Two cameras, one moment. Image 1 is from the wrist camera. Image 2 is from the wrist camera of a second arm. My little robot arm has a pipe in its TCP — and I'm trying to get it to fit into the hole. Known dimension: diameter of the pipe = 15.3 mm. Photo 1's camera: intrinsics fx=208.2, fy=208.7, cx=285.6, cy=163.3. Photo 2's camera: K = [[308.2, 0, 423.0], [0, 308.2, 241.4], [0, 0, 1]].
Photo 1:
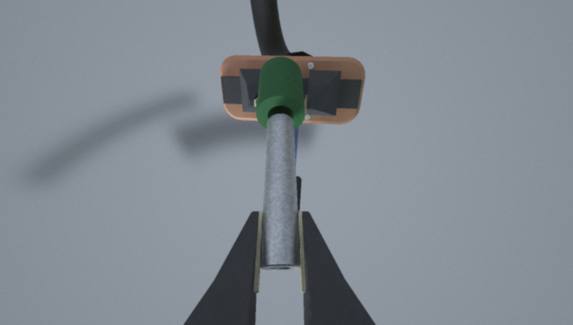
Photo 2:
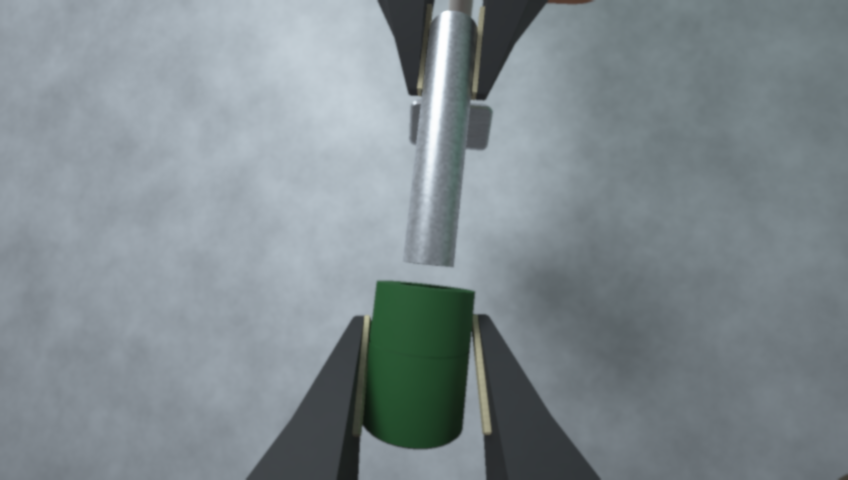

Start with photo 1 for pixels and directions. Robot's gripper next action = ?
It's lined up and straight, so guide it straight in.
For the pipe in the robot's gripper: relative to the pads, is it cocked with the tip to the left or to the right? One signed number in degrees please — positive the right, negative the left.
0
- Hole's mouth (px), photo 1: [280, 115]
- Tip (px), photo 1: [280, 123]
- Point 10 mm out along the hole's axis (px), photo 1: [280, 128]
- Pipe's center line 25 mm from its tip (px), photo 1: [280, 159]
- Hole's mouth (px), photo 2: [425, 285]
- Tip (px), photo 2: [428, 264]
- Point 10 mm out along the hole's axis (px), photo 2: [429, 252]
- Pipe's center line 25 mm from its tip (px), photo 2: [437, 182]
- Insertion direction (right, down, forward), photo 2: [-0.11, 0.99, -0.09]
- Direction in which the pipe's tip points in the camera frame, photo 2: [-0.11, 0.99, -0.09]
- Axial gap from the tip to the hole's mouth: 6.3 mm
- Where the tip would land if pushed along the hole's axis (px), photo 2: [425, 285]
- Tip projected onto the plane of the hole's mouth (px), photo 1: [280, 115]
